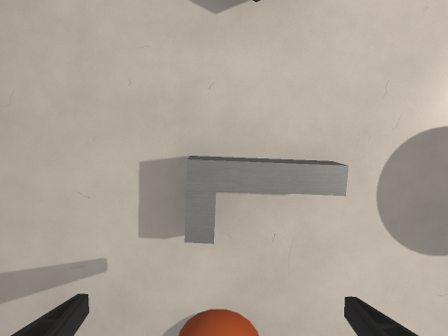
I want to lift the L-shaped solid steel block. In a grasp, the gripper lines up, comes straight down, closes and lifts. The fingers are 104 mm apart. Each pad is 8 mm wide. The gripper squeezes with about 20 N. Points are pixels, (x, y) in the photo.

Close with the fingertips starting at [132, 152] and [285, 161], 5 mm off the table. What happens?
A finger hits the L-shaped solid steel block on the way in.
